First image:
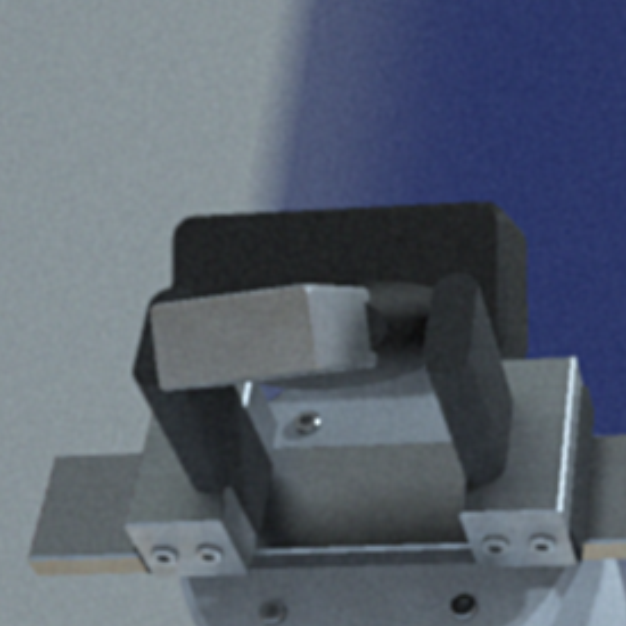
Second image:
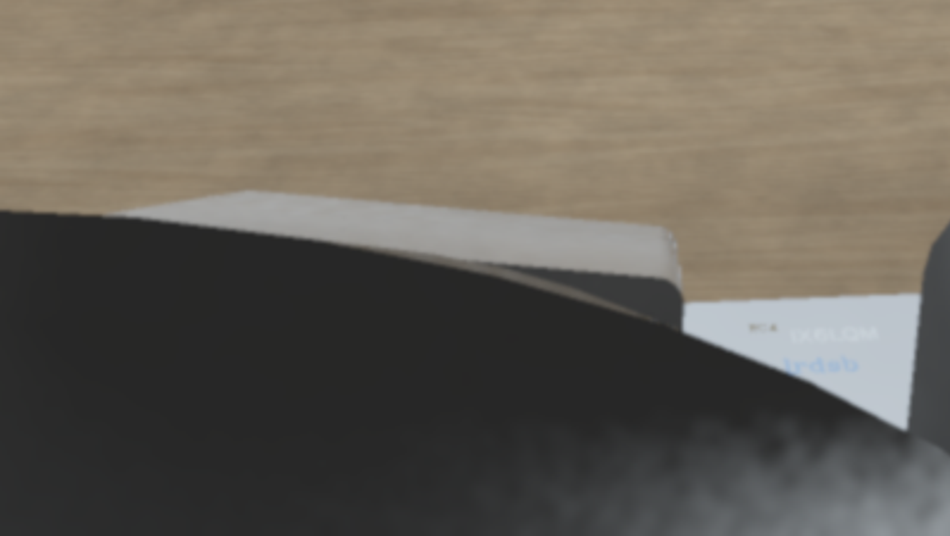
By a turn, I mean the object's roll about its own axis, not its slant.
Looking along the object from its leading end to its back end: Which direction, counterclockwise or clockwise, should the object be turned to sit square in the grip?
clockwise

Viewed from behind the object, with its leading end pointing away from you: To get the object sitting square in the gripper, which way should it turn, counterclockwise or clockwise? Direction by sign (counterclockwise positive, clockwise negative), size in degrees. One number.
5

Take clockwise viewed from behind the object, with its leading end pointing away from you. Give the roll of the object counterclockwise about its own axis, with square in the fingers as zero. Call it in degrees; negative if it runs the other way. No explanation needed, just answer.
-5

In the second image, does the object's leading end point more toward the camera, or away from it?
away
